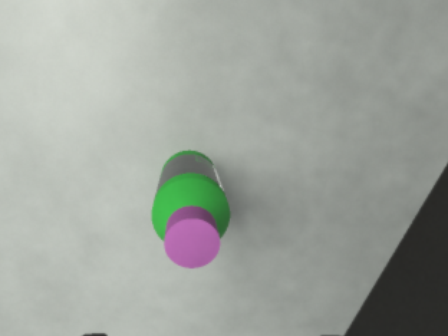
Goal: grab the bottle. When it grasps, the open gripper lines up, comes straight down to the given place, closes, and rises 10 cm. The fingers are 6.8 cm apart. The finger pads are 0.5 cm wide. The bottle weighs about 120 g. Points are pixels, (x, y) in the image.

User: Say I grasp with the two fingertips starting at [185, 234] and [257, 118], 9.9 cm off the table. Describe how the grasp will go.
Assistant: A finger hits the bottle on the way in.
